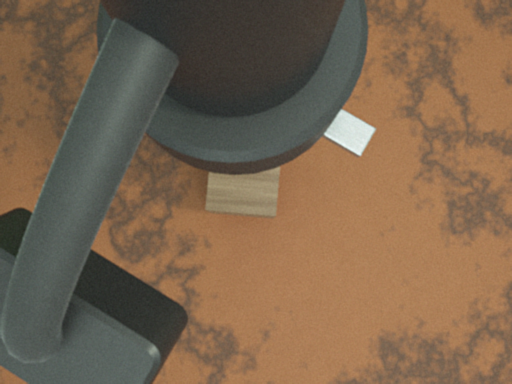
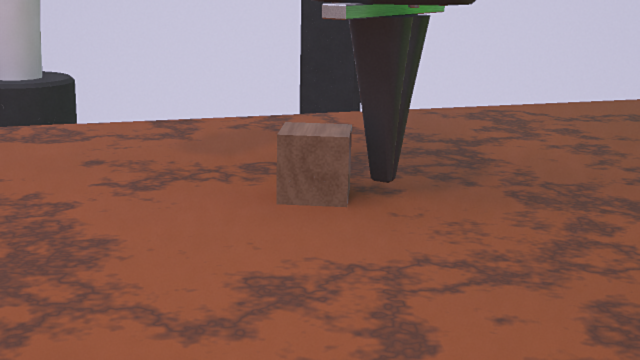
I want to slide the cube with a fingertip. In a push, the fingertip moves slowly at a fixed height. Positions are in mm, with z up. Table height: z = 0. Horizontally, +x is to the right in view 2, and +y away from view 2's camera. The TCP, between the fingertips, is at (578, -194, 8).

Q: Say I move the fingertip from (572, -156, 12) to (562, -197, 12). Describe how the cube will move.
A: It slides, and turns clockwise by about 40° (seen from above).
